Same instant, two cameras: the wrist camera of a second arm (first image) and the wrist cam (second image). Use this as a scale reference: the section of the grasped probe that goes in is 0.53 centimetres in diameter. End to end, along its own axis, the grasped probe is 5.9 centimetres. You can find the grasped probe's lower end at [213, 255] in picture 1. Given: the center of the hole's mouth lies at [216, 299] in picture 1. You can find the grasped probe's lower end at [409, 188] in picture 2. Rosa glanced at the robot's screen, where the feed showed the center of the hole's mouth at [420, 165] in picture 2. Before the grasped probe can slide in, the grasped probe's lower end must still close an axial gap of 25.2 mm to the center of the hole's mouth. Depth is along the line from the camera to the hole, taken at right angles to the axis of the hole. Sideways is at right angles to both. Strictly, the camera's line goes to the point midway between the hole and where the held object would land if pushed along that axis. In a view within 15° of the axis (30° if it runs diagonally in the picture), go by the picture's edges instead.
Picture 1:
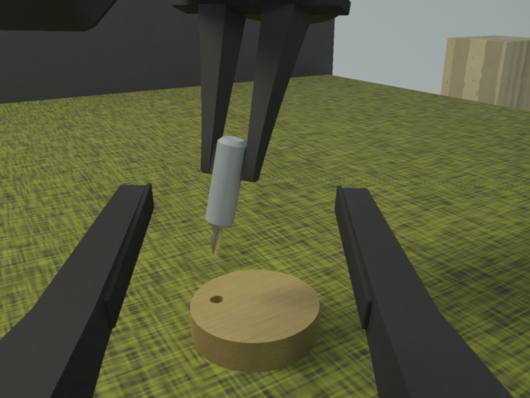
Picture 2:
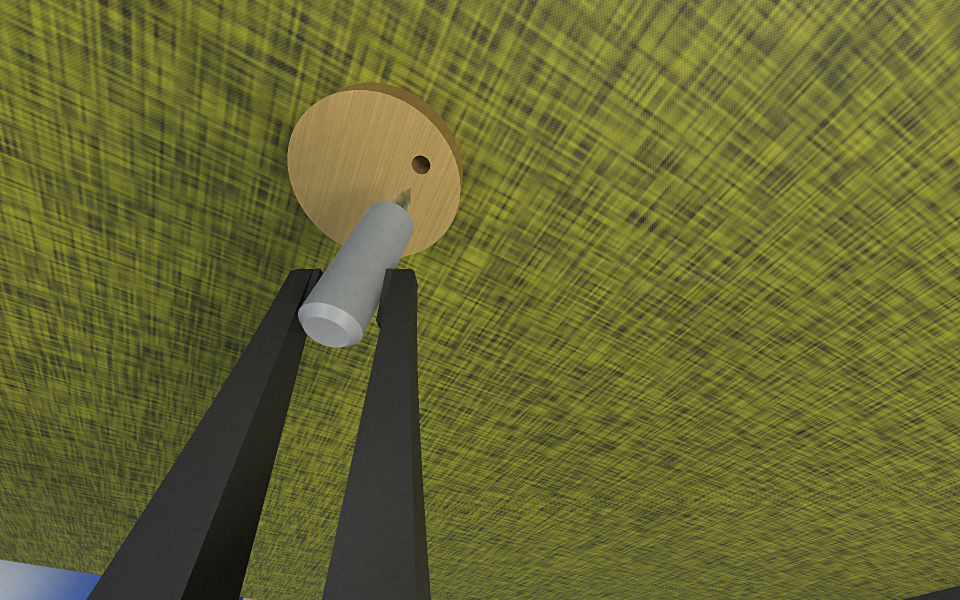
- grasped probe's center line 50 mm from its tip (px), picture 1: [230, 157]
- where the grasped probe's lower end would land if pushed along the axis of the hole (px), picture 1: [215, 300]
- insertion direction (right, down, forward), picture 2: [0.01, -0.60, 0.80]
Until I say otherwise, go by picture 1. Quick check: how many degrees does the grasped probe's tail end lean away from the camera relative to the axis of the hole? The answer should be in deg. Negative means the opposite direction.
1
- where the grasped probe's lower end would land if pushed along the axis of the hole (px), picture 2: [420, 162]
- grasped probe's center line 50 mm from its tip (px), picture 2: [344, 301]
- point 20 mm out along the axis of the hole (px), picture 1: [214, 264]
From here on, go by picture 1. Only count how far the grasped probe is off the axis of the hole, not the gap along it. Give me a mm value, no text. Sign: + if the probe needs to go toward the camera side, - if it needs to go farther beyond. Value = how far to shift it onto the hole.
-1
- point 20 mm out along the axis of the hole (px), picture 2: [412, 184]
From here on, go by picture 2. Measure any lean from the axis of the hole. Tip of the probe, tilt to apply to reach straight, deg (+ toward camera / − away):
-11°
